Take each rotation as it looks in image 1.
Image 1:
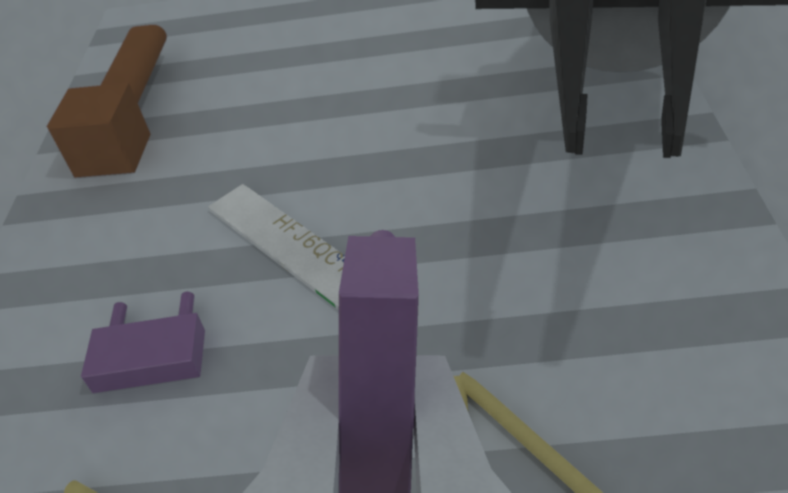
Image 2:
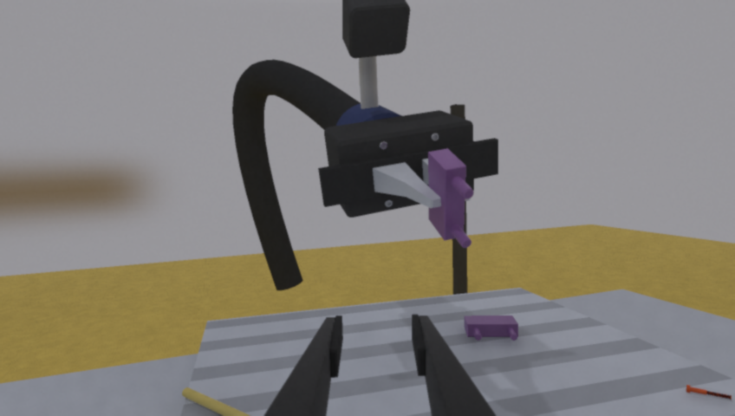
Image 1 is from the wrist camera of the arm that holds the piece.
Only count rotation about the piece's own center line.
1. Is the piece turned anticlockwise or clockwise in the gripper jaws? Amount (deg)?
Clockwise, 1 deg

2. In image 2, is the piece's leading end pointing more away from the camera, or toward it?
Toward
